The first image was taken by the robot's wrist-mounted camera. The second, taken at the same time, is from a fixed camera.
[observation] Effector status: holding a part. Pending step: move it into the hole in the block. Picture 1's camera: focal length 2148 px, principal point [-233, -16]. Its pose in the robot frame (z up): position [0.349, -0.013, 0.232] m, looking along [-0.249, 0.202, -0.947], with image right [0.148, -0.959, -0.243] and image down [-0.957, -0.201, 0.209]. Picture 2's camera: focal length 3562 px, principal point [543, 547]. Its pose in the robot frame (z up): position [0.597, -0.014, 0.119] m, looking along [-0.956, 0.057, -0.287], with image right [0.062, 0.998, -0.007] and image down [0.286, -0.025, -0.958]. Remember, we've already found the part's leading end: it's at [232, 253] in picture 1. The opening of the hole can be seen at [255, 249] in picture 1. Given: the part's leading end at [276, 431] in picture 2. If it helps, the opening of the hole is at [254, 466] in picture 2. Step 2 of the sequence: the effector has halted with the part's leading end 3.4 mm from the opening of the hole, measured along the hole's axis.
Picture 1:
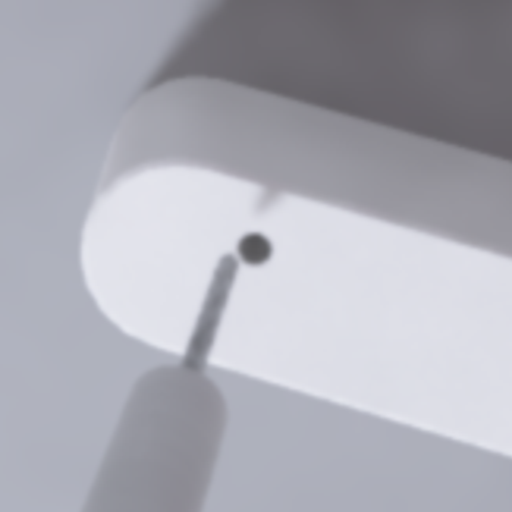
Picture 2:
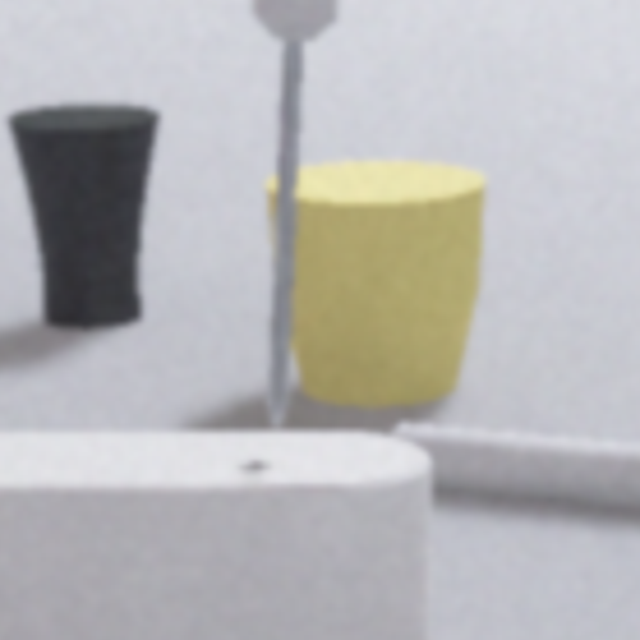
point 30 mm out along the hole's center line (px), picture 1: [244, 367]
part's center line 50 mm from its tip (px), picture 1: [154, 477]
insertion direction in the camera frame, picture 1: [0.24, -0.21, 0.95]
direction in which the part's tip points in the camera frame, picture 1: [0.31, -0.21, 0.93]
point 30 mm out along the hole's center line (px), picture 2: [244, 143]
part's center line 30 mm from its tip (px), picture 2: [290, 105]
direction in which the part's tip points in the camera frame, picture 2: [-0.06, 0.96, 0.27]
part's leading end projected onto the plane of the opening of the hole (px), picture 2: [277, 466]
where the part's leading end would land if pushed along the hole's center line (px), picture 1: [233, 242]

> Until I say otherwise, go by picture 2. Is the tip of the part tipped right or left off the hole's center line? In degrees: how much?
left, 4 degrees

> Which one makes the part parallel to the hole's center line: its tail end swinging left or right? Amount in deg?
left, 4 degrees

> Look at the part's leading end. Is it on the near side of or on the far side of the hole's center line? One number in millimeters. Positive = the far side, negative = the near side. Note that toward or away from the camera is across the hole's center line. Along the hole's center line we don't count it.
-0.2

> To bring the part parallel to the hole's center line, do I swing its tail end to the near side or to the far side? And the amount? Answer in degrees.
near side, 1 degree

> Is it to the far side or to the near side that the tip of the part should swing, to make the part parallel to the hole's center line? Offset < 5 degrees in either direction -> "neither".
neither
